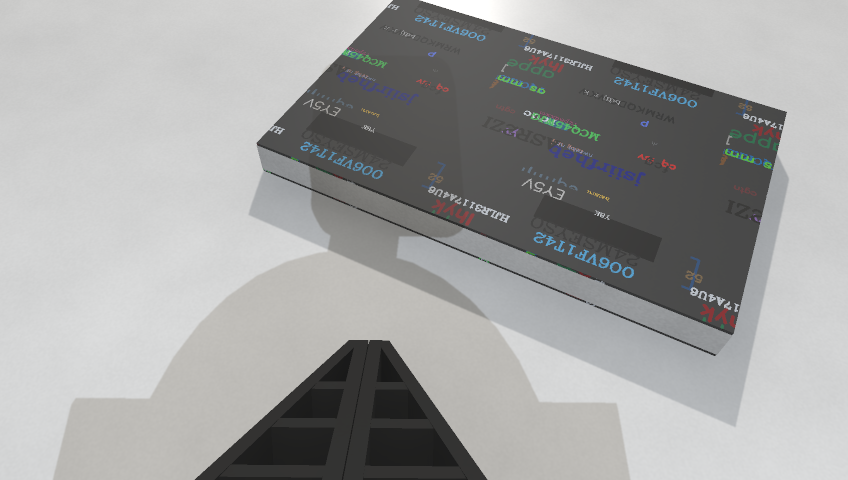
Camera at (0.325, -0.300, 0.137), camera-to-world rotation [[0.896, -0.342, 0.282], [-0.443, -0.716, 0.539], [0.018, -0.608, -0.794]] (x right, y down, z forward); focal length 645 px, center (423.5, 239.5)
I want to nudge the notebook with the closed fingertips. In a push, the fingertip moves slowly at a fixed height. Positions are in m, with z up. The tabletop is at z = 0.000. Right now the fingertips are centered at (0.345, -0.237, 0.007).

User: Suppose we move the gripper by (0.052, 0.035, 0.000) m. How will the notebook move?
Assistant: It slides along with almost no turn.
